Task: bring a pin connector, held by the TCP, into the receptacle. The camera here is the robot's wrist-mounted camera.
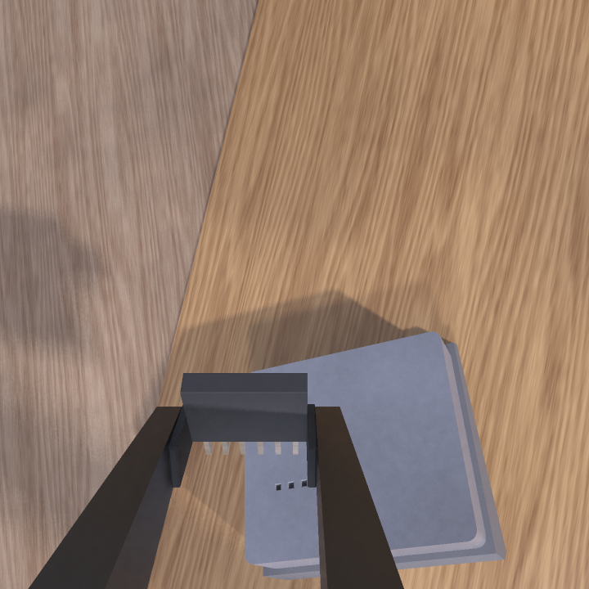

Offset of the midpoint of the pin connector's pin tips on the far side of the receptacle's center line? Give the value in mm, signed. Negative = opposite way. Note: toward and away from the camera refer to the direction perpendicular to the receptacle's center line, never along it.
-0.2
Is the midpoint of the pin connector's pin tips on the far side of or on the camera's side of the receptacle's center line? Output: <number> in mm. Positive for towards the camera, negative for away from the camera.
0.2
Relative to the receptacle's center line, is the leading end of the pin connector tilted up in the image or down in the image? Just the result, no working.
Down
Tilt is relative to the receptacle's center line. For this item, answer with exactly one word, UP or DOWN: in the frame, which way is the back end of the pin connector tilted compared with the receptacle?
UP
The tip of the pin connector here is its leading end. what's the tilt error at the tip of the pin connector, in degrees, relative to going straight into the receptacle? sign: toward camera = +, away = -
-14.8°
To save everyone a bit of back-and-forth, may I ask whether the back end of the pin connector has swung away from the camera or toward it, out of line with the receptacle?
Toward
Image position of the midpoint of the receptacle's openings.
[310, 482]
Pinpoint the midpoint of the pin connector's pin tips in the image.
[252, 452]
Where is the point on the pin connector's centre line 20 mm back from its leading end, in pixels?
[248, 415]
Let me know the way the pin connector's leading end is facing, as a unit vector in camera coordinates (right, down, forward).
[0.00, 0.68, 0.73]
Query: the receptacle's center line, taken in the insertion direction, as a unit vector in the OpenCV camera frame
[0.41, 0.45, 0.80]
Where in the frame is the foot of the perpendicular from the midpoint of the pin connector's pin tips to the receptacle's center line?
[251, 452]
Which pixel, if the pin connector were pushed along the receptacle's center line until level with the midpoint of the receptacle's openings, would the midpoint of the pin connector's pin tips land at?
[311, 482]
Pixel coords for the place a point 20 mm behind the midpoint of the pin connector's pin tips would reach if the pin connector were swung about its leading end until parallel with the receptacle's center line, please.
[217, 434]
